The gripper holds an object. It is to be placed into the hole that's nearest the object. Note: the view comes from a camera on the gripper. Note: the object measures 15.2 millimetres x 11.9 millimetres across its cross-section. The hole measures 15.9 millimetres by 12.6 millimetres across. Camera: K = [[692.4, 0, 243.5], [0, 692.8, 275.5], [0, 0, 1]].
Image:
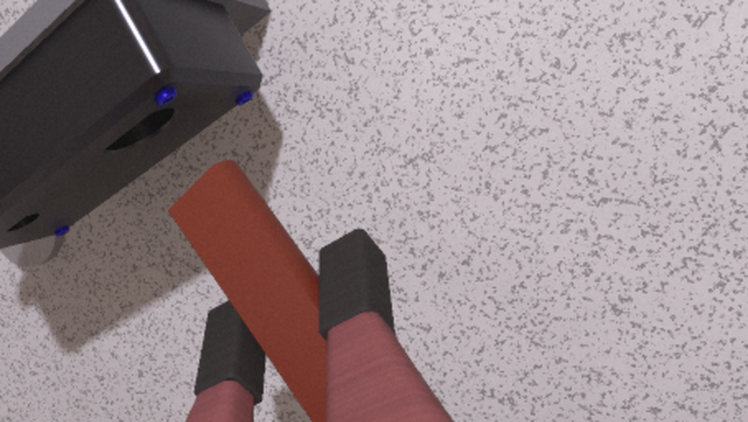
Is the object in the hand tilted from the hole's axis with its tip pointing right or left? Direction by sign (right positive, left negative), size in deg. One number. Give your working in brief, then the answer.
Tip at [203, 187]
30 mm back along its center line: [298, 324]
If it were straight, that would be at [285, 333]
The difference has a component of 15.3 px right
At about 5.7 px/mm, that's 15.3 / 5.7 = 2.7 mm
Its rear end leans asin(2.7 / 30) = 5° that way, so its tip points left
So: -5
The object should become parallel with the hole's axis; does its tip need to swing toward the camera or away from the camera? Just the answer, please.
toward
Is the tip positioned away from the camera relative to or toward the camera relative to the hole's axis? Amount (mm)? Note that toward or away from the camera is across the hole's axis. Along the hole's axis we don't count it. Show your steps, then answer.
Tip at [203, 187], hole at [140, 131]
Gap along the axis ≈ 17.4 mm
Pushed straight in, it lands at [156, 104]
Its miss has a component of 16.7 px toward the camera
Scale that way ≈ 1.48 px/mm
Offset = 16.7 / 1.48 = 11.3 mm
So: toward, 11.3 mm
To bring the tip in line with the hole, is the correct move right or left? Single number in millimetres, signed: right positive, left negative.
-5.0
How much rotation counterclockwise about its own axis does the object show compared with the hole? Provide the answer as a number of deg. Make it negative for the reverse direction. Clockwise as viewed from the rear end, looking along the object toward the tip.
-1
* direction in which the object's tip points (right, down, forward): [-0.56, -0.80, 0.21]
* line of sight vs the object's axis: 70°
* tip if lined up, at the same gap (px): [184, 208]
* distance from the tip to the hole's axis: 12.4 mm
